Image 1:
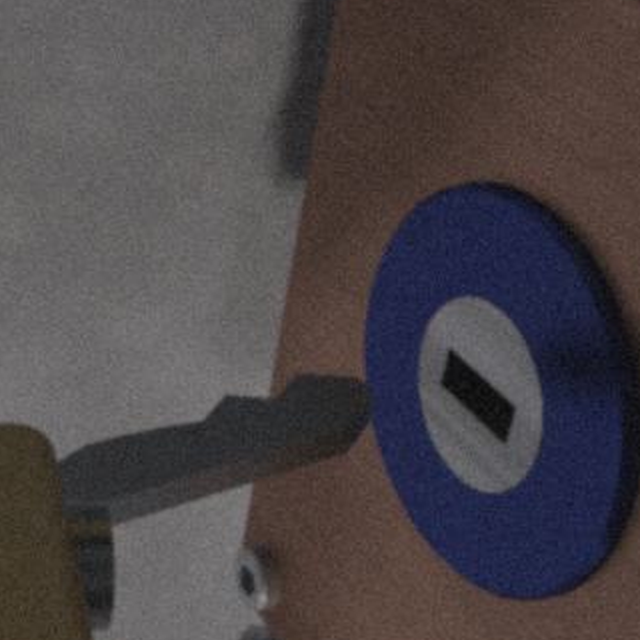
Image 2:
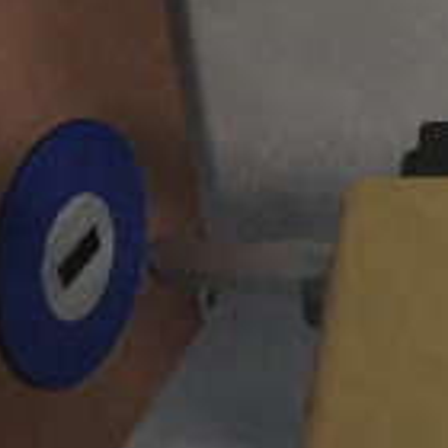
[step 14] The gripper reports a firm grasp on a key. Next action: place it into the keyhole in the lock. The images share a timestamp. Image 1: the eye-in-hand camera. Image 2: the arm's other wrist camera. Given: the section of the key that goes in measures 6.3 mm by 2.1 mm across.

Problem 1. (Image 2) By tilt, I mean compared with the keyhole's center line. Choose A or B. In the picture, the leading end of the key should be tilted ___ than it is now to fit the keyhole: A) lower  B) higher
B
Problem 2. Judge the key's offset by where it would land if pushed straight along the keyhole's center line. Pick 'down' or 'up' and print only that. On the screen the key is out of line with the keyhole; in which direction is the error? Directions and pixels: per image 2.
up
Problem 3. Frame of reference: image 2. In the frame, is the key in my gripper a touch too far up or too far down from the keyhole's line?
up
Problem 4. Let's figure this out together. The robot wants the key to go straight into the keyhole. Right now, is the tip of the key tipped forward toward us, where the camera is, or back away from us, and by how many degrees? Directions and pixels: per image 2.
Back away from us, 5 degrees.
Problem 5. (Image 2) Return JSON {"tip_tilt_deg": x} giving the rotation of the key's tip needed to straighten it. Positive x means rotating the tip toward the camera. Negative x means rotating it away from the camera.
{"tip_tilt_deg": 5}
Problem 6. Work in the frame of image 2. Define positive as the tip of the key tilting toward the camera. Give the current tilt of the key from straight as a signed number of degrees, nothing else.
-5
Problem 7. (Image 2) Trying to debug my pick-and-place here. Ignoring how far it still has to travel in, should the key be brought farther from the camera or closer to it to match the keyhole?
Closer
